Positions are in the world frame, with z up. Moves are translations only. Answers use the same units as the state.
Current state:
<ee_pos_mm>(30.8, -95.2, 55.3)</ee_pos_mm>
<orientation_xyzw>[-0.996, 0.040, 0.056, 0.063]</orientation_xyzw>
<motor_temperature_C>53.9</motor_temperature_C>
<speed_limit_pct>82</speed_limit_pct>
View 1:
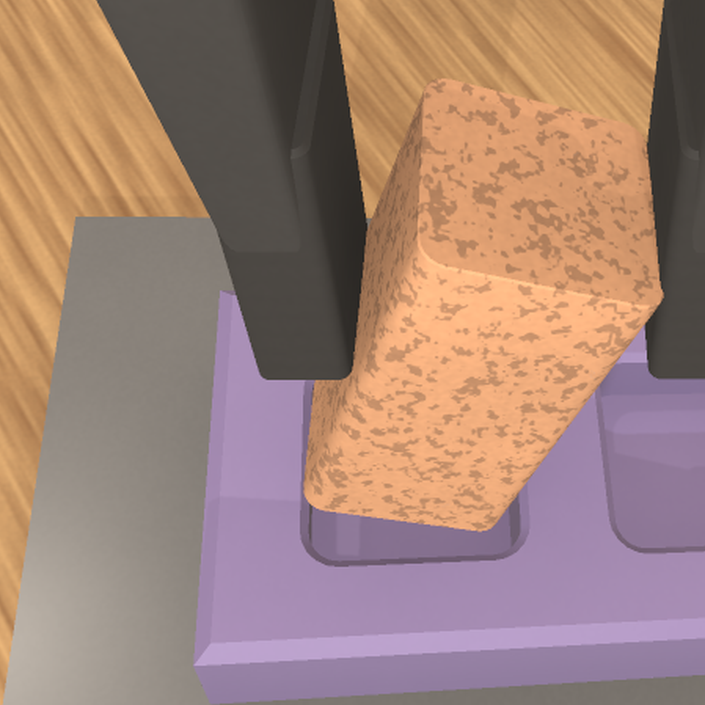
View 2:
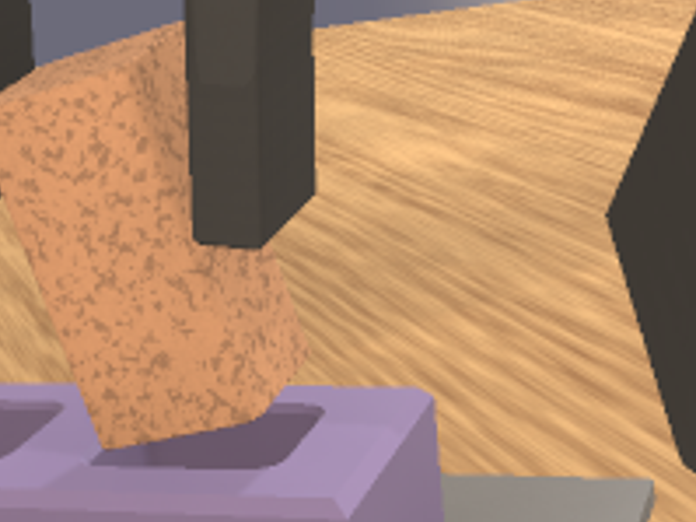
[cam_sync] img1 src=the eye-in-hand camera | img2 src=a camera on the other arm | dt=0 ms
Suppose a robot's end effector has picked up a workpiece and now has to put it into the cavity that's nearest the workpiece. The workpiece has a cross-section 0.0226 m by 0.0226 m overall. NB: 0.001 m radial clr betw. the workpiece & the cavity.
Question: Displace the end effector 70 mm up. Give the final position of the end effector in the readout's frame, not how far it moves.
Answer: (30.8, -95.2, 125.3)
